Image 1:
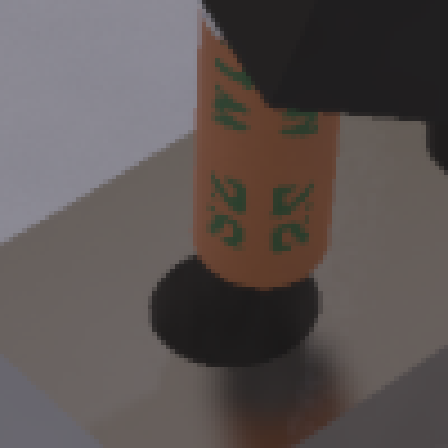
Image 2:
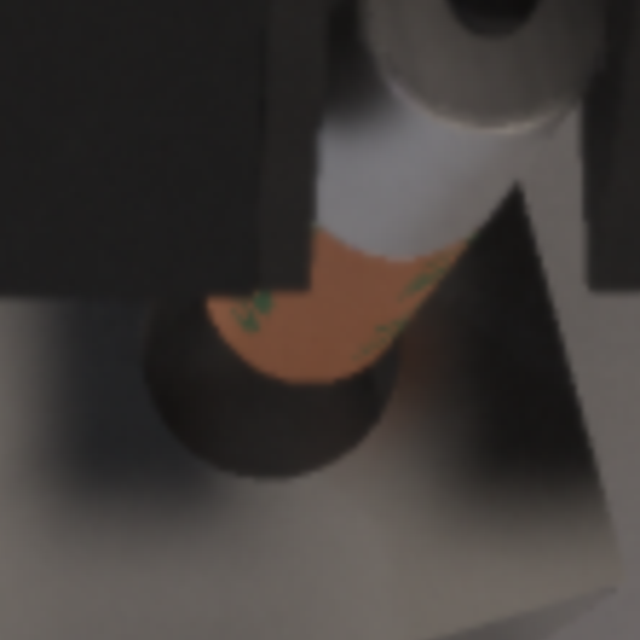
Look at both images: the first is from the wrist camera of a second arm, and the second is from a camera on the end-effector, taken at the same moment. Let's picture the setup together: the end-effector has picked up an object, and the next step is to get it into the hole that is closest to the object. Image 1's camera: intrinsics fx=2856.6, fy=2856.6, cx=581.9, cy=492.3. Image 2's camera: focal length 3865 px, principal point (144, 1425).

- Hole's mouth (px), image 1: (234, 305)
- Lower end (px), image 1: (260, 238)
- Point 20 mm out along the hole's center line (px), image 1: (212, 116)
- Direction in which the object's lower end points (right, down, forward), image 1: [-0.13, 0.58, 0.80]
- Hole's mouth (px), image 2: (270, 345)
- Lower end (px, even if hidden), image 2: (306, 276)
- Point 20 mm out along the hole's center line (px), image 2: (285, 280)
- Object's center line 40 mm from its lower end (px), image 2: (468, 23)
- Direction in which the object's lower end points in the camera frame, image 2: [-0.12, -0.05, 0.99]
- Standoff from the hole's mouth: 8 mm
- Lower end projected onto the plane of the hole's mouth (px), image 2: (300, 301)
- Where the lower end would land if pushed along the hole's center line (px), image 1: (267, 308)

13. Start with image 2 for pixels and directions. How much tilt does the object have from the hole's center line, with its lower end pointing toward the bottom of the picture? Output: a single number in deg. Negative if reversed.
4

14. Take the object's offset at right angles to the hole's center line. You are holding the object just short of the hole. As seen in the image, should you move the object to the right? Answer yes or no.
No

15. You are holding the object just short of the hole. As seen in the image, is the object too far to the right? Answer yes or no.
Yes

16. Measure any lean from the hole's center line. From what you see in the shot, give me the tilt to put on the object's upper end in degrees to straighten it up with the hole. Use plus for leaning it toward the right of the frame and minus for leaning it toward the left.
-7°

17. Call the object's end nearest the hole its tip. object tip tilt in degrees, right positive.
-7

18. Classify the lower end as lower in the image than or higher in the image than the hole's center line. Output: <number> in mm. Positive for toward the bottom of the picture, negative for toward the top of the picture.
-2

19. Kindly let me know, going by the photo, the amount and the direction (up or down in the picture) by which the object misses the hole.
Up, 2 mm

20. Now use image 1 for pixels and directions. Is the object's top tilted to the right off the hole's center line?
Yes

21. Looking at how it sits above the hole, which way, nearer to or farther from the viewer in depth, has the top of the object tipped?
Toward the viewer

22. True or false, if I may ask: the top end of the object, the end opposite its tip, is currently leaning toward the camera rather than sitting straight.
True
